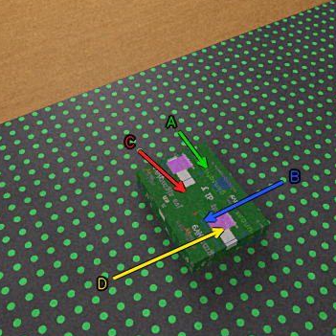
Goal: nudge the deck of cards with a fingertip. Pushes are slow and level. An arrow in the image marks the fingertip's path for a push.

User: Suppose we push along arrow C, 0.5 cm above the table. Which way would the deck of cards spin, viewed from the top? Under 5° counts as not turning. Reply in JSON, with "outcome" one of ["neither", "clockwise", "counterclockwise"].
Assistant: {"outcome": "neither"}
